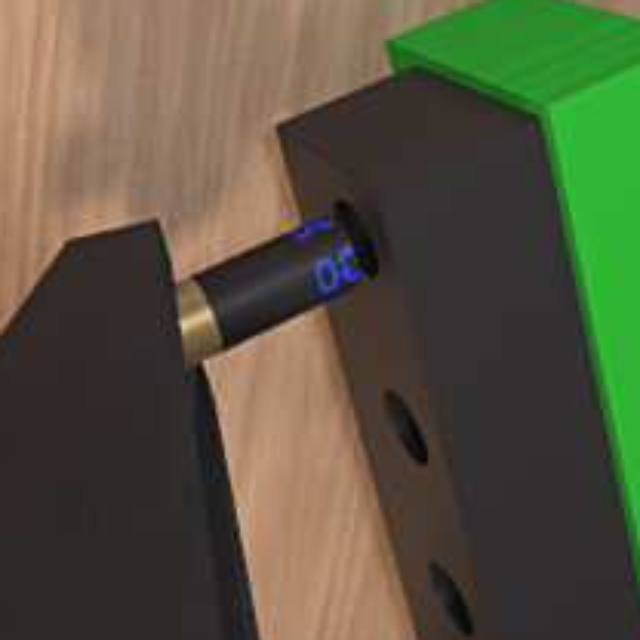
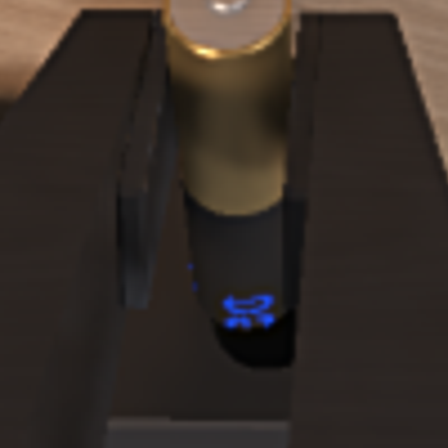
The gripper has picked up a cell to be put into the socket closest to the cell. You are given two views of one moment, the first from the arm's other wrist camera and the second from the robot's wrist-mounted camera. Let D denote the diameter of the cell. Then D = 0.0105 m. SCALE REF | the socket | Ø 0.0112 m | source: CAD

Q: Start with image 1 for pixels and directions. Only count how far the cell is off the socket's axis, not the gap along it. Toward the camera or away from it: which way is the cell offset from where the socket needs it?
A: Away
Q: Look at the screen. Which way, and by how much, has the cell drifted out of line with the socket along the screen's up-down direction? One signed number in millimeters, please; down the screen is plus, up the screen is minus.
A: +0.6 mm
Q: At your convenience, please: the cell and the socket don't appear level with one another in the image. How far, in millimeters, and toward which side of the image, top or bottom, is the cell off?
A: Toward the bottom, 0.6 mm
